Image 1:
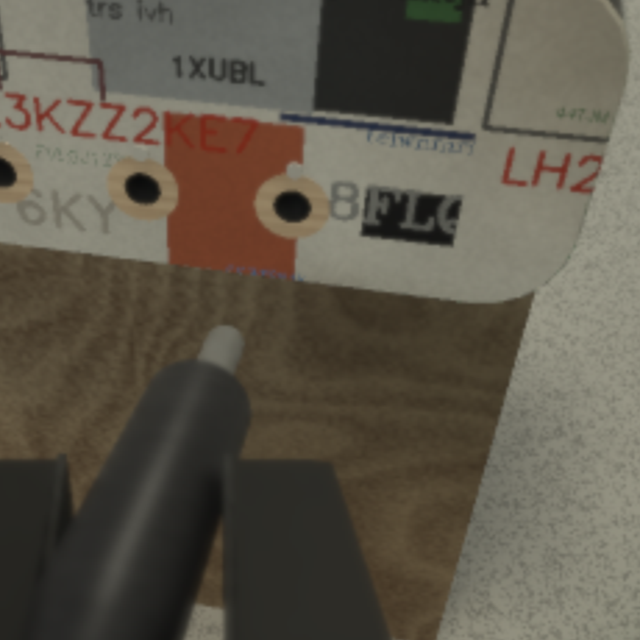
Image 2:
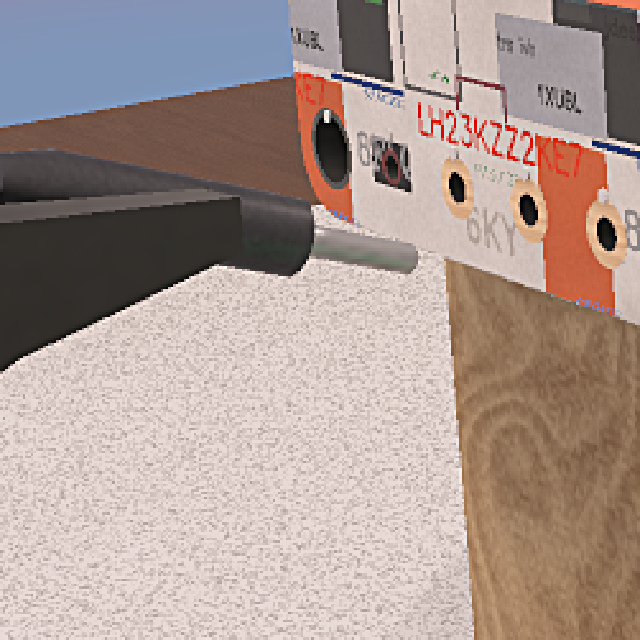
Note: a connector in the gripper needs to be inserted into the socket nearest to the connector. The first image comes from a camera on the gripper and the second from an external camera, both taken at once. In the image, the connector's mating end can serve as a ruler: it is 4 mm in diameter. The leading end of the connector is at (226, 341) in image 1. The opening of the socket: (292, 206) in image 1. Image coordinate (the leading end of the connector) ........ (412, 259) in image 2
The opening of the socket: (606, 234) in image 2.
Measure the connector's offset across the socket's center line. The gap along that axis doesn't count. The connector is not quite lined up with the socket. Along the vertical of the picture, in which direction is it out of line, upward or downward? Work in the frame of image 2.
Upward

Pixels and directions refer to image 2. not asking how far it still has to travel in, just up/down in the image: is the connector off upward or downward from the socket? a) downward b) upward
b

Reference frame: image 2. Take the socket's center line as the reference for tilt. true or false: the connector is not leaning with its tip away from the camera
false

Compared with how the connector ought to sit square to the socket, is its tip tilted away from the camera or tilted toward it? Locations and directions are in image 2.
Away from the camera

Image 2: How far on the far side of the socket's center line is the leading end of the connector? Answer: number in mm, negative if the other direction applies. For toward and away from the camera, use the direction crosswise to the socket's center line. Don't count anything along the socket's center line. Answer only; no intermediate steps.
2.2

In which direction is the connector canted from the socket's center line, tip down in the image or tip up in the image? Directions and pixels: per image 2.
Down

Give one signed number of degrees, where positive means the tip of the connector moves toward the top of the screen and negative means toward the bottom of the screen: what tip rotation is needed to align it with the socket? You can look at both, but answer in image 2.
19
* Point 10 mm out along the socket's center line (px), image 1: (279, 254)
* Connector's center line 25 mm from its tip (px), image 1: (182, 444)
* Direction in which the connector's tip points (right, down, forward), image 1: [0.16, -0.43, 0.89]
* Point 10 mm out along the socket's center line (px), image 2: (543, 248)
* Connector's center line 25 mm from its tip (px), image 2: (243, 228)
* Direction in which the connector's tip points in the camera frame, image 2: [0.78, 0.13, 0.62]
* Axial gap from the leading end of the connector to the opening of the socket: 28.1 mm
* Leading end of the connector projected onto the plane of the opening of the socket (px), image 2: (594, 218)
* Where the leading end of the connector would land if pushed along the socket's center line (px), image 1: (270, 193)

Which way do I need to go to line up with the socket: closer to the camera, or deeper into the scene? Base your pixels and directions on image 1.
Deeper into the scene.
